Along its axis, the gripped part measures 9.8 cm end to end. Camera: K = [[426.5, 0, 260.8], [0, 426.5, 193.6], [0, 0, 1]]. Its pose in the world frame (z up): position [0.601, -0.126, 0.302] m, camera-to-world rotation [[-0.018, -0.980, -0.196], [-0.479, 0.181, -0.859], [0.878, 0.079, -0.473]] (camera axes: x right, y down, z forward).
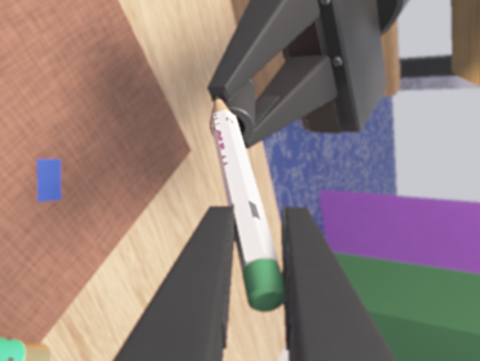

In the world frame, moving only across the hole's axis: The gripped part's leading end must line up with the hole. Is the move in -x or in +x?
-x
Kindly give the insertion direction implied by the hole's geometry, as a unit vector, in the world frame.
[0.48, -0.78, -0.41]
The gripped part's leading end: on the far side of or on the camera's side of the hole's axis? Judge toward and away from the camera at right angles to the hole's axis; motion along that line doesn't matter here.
camera's side
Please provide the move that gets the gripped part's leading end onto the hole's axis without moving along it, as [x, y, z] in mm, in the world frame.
[-14.0, -8.9, 0.5]
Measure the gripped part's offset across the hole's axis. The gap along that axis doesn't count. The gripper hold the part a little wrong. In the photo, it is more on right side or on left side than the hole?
Left side
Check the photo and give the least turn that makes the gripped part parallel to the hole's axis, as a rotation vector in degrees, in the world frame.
[-10, -5, -3]
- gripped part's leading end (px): (217, 97)
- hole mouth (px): (231, 127)
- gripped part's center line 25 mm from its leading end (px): (225, 130)
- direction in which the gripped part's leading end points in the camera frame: [-0.19, -0.63, 0.75]
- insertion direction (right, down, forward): [0.01, -0.64, 0.77]
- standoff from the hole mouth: 3 mm
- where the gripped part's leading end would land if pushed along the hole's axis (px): (217, 93)
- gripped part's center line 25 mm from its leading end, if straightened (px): (210, 130)
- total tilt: 12°
